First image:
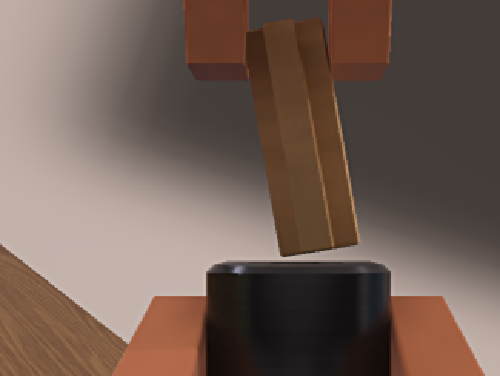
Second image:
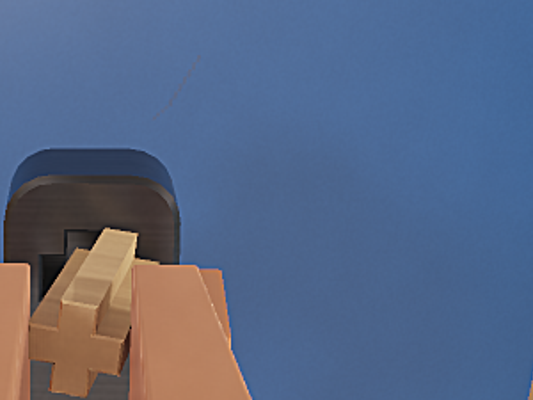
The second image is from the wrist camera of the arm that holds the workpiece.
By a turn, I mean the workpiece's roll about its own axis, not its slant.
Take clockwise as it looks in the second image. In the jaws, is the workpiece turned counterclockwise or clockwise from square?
Clockwise
